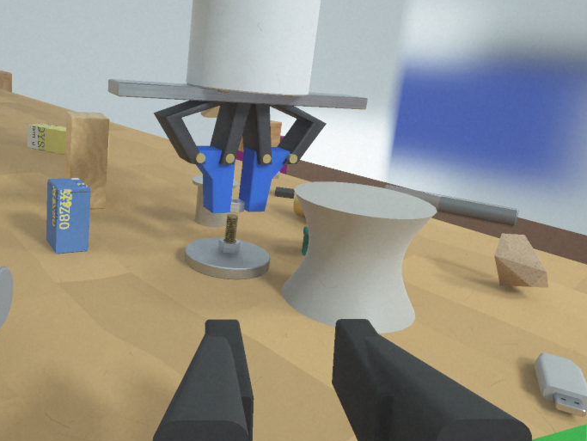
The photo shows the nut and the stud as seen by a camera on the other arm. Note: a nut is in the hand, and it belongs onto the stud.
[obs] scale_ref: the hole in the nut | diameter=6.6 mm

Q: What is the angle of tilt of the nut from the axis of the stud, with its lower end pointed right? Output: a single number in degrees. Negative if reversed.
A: 0
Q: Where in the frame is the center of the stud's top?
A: [232, 215]
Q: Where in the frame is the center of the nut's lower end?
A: [233, 210]
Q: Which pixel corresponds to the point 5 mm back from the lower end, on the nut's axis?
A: [234, 201]
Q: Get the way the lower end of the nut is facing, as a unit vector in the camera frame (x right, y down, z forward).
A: [-0.09, 0.97, 0.23]
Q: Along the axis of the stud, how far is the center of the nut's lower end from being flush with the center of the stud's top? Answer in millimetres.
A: 2.6 mm
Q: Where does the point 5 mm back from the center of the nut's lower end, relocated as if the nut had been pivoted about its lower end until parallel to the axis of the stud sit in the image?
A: [234, 201]
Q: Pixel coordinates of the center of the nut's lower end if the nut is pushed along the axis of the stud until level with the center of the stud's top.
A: [232, 215]
